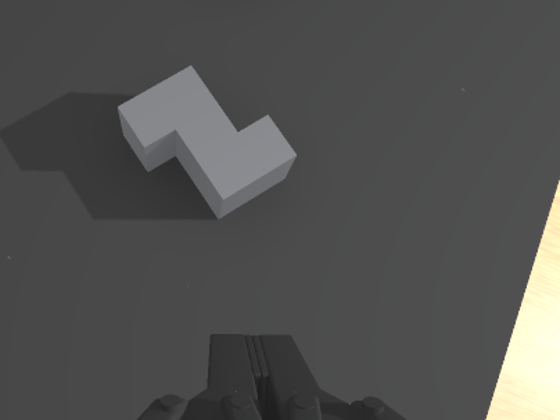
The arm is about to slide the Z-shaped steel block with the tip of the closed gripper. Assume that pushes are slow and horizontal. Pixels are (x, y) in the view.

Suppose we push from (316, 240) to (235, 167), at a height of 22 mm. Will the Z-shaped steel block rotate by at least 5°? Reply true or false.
false
